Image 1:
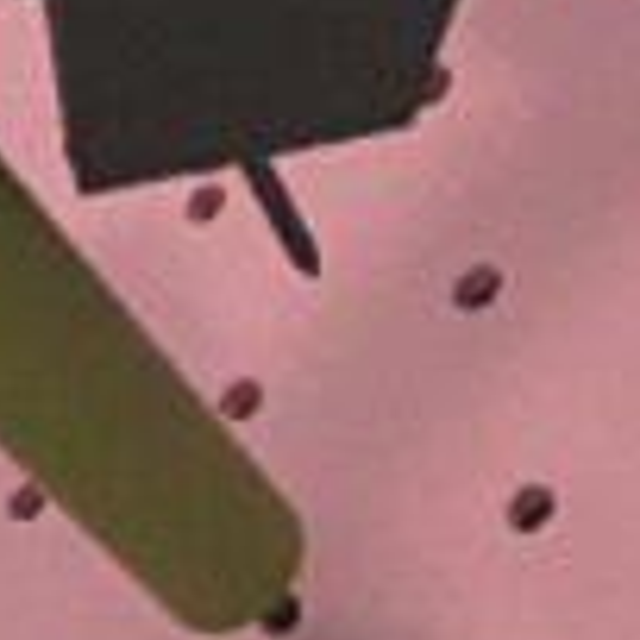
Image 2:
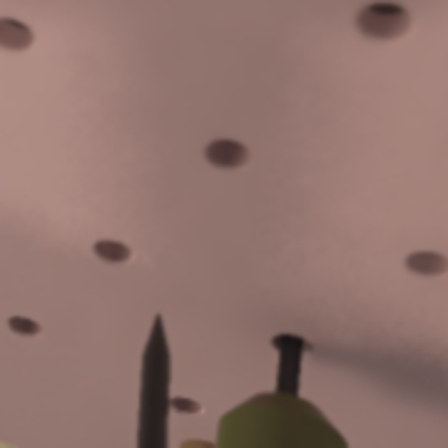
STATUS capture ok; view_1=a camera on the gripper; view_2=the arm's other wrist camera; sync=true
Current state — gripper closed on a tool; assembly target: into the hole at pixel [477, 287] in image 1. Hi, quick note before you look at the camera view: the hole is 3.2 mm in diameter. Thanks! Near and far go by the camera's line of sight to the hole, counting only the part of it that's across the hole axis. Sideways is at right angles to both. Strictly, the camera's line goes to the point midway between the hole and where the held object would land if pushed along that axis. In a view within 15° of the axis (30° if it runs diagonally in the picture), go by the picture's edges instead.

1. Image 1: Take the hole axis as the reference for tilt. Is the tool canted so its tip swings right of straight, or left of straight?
Left

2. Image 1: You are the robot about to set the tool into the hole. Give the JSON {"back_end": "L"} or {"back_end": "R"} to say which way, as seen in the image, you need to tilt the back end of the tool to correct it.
{"back_end": "L"}

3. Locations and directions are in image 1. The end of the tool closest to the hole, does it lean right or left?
It leans left.

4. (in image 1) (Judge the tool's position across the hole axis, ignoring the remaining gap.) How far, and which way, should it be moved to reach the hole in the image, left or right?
8 mm right

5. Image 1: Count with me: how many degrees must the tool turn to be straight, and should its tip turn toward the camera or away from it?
8 degrees, toward the camera.

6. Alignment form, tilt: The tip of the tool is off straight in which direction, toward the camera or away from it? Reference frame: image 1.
The tip is off straight by 8° away from the camera.

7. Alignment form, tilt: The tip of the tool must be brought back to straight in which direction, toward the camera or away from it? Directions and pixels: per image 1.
The tip must be brought back 8° toward the camera.
